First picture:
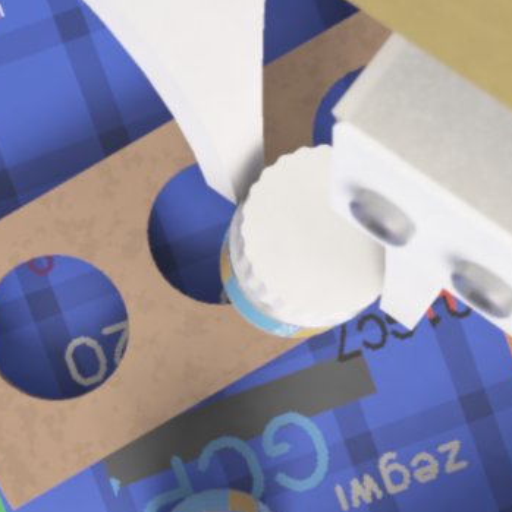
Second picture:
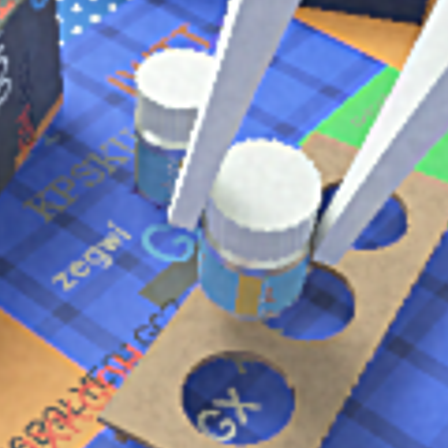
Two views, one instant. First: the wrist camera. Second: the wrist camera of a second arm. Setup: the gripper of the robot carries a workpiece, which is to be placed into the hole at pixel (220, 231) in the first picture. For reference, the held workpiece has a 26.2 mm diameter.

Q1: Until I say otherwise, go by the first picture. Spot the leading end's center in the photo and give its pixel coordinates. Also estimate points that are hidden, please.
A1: [292, 265]

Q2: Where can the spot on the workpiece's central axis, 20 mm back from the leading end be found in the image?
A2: [308, 248]

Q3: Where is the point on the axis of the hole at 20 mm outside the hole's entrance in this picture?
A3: [219, 227]

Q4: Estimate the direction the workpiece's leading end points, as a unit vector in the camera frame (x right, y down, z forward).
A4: [-0.11, 0.09, 0.99]

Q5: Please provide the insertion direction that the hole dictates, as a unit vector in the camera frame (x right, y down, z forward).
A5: [-0.04, -0.05, 1.00]

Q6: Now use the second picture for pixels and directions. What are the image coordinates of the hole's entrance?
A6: [303, 298]

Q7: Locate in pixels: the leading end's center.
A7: [249, 278]

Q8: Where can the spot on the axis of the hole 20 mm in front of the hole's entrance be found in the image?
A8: [312, 244]

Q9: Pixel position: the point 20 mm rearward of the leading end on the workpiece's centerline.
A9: [257, 232]

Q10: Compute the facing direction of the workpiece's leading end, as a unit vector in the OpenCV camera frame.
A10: [-0.03, 0.51, 0.86]

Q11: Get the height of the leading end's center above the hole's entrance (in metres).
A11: 0.0082

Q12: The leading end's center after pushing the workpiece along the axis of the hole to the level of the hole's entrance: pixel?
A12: [247, 300]

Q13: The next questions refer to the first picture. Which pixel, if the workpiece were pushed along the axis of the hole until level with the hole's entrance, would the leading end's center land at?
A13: [289, 265]

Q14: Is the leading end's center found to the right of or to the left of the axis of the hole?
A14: right

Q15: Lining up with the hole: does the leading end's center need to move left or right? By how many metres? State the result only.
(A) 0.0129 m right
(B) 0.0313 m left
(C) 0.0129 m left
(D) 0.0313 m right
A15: C

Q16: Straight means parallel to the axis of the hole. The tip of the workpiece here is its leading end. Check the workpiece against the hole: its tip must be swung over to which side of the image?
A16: Right

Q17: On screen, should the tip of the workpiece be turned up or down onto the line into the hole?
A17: up

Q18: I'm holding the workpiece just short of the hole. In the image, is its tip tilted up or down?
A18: Down

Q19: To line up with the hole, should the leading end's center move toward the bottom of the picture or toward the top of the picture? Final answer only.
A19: up

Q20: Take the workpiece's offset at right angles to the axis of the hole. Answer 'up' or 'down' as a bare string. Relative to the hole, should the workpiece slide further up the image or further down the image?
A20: up
